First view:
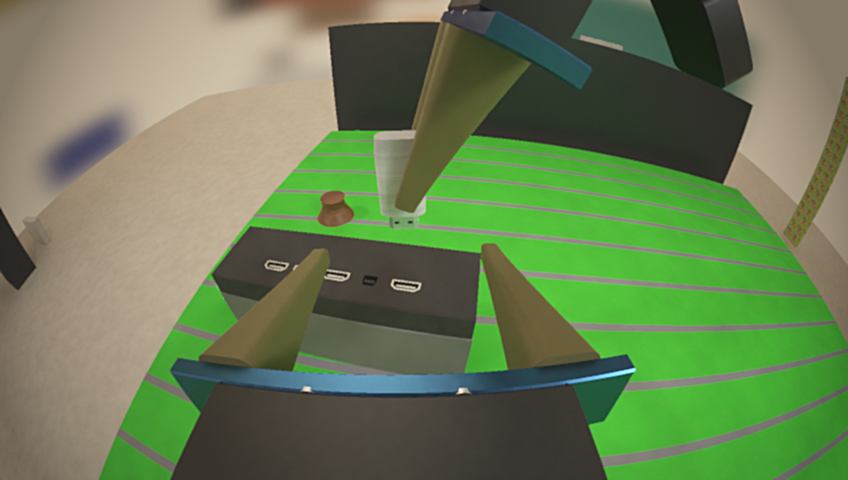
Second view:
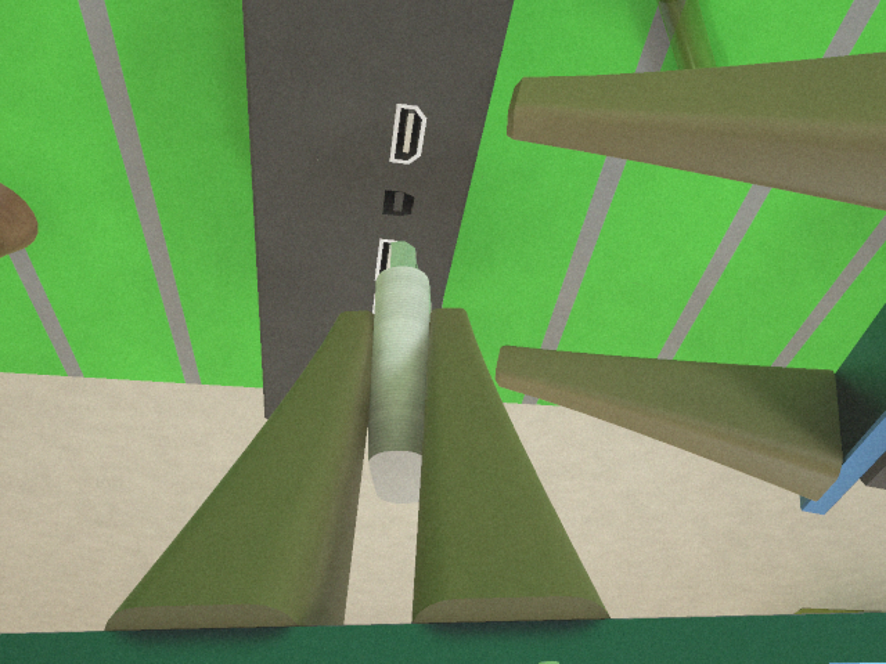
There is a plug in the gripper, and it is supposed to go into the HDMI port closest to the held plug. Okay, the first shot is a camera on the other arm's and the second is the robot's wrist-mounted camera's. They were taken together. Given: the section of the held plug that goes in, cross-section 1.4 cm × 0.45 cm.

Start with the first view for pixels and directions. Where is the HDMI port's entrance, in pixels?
[405, 285]
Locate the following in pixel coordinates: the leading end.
[404, 226]
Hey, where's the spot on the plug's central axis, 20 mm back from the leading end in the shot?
[401, 191]
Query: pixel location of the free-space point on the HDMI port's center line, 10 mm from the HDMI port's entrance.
[405, 273]
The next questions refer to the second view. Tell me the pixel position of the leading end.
[405, 264]
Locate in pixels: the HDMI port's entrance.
[408, 135]
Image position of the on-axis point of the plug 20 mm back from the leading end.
[403, 346]
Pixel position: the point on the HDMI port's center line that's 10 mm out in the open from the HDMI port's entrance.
[407, 162]
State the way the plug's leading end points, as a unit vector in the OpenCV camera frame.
[-0.01, -0.80, 0.60]
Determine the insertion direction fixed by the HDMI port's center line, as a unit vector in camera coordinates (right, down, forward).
[0.00, -0.78, 0.62]
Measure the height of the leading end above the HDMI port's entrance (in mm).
42.6
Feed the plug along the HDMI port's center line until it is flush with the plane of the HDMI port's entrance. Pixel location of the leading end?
[411, 133]
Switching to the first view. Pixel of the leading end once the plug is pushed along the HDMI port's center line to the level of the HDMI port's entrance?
[406, 286]
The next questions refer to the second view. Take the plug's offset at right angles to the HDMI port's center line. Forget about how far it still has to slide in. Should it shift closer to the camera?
No
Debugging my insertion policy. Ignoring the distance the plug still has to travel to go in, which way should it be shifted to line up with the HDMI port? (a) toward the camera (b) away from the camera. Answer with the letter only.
b
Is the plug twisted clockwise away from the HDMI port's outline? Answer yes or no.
No
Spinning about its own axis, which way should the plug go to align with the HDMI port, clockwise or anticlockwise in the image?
It should go clockwise.
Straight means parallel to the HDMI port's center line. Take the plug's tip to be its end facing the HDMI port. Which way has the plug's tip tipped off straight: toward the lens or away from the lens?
Toward the lens, by 2°.
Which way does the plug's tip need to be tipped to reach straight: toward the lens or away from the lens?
Away from the lens, by 2°.
